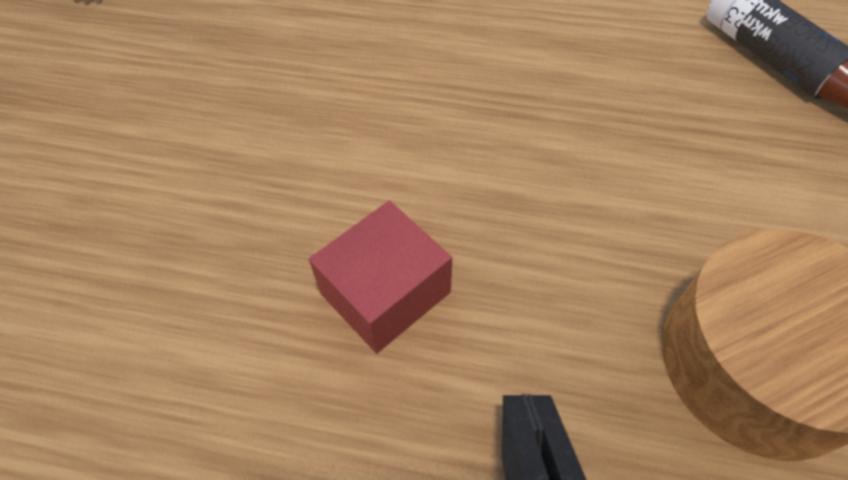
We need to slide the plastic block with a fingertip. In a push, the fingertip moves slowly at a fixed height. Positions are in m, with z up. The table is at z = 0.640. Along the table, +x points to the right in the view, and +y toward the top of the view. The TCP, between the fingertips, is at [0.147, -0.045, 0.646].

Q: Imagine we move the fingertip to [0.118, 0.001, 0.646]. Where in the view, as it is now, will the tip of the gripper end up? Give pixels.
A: [406, 265]

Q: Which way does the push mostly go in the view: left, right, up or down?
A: up

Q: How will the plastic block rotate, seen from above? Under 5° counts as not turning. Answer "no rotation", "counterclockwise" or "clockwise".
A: counterclockwise
